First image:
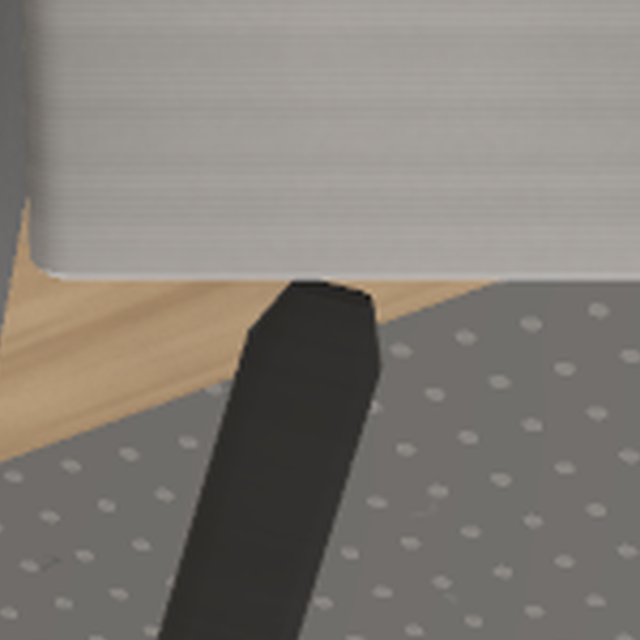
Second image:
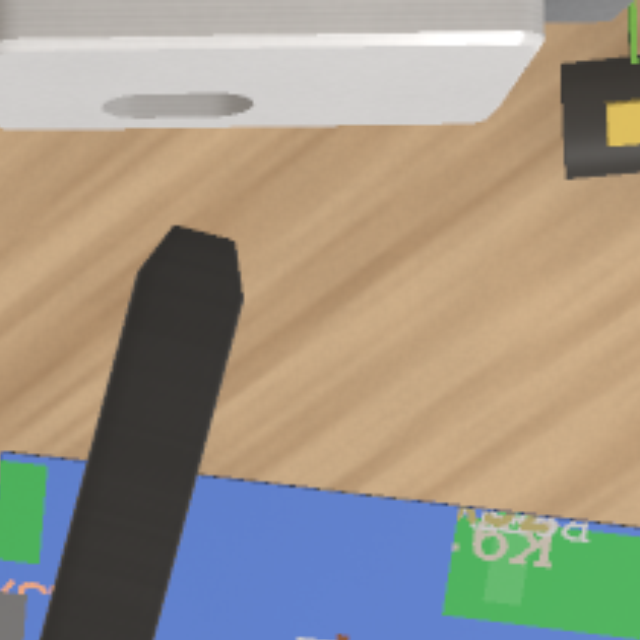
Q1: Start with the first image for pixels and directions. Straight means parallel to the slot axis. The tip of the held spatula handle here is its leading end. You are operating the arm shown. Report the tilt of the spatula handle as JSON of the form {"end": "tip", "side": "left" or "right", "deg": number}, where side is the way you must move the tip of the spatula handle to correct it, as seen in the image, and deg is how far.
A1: {"end": "tip", "side": "left", "deg": 16}
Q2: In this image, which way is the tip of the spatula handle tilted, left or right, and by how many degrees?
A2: Right, 16 degrees
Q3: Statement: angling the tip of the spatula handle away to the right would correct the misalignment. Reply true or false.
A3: false
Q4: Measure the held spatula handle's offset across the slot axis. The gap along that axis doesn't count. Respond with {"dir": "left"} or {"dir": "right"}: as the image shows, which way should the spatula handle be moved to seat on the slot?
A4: {"dir": "left"}
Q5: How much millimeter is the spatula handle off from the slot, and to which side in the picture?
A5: 2.1 mm to the right
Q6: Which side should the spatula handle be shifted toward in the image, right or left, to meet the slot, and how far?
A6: Left, 2.1 mm
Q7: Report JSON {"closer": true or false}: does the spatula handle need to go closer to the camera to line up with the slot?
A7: {"closer": true}
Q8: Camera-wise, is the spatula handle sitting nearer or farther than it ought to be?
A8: farther
